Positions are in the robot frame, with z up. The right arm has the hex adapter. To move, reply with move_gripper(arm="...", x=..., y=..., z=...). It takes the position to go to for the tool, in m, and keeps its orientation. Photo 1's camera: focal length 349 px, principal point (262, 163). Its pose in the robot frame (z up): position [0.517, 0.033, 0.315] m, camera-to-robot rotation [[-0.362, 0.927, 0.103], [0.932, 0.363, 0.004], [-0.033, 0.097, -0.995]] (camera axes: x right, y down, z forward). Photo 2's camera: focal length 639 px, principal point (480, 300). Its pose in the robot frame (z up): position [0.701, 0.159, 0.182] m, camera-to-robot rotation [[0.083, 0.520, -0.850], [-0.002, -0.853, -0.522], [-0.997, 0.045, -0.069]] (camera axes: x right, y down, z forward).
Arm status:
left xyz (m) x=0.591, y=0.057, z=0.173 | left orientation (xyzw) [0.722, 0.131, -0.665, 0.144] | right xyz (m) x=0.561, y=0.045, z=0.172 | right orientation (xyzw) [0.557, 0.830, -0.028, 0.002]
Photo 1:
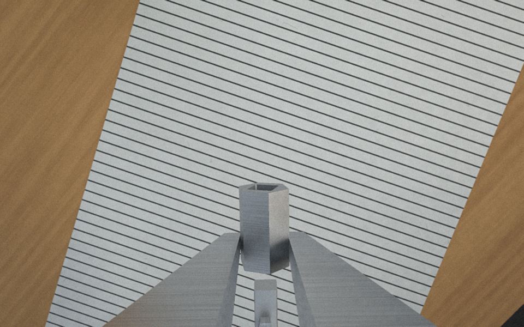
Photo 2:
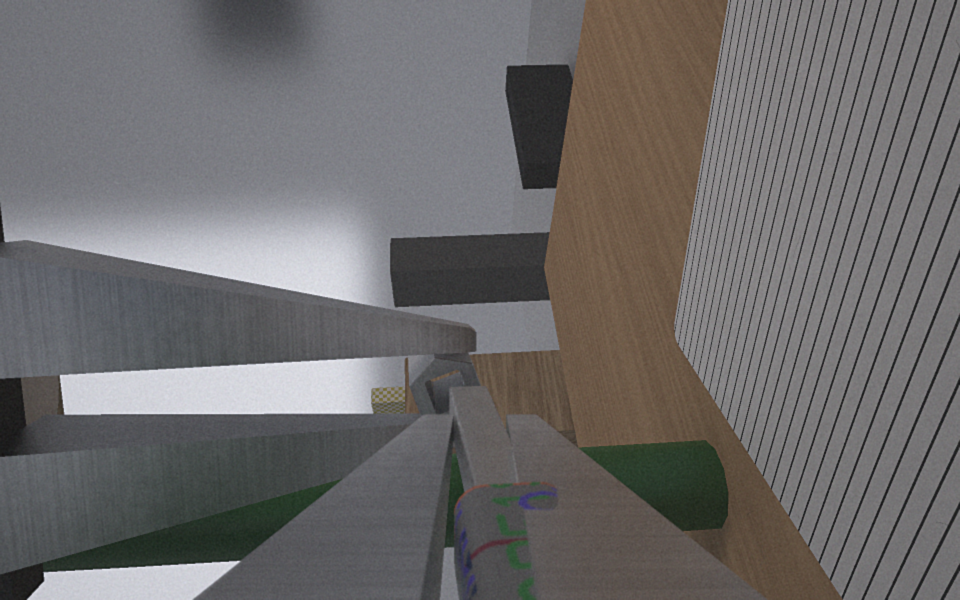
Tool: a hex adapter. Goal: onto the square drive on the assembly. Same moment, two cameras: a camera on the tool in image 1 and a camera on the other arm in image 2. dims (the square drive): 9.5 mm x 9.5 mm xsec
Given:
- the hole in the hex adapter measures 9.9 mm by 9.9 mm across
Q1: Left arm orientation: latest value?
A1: [0.722, 0.131, -0.665, 0.144]
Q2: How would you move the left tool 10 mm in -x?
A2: move_gripper(arm="left", x=0.581, y=0.057, z=0.173)
